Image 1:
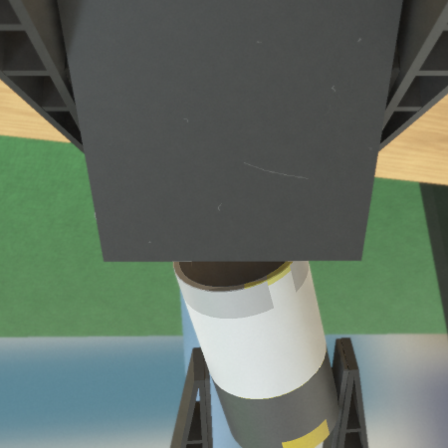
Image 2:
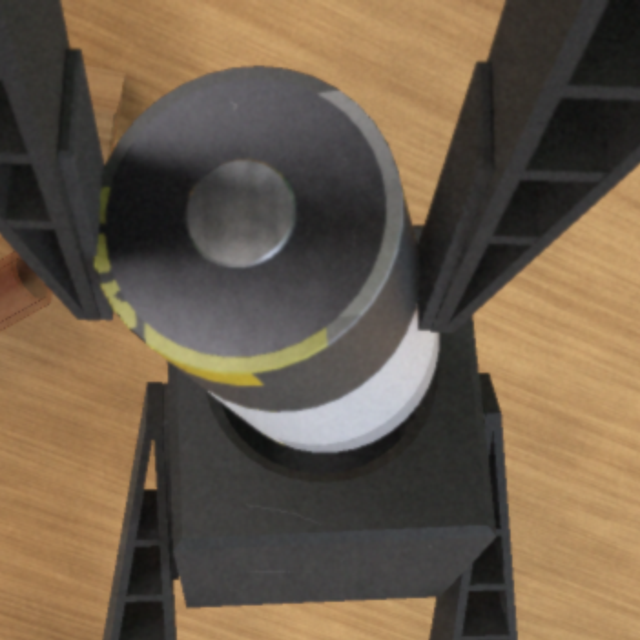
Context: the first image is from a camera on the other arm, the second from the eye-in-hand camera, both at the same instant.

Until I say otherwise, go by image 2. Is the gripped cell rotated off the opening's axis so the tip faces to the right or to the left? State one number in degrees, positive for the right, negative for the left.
10
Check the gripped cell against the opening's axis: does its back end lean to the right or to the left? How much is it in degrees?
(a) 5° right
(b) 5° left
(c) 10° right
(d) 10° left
d
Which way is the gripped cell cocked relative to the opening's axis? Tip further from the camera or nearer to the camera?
further
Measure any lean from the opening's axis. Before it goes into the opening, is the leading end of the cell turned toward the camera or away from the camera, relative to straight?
away
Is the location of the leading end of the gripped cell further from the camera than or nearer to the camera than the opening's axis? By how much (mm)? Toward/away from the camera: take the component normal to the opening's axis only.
2.8 mm nearer
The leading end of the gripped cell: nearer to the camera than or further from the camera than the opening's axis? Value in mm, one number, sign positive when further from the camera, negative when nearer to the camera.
-2.8
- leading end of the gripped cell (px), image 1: (236, 247)
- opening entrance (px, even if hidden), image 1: (234, 178)
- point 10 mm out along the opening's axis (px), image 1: (234, 211)
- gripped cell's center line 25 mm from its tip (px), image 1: (257, 321)
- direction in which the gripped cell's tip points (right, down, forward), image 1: [-0.23, -0.82, -0.52]
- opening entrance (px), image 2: (320, 369)
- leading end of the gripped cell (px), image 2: (327, 343)
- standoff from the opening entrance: 19.2 mm
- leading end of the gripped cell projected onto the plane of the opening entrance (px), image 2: (318, 385)
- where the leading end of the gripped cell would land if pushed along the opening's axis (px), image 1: (236, 186)
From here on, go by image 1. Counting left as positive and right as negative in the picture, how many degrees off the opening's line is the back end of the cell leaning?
-13°
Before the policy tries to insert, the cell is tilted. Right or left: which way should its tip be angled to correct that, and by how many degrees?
Right, 13 degrees
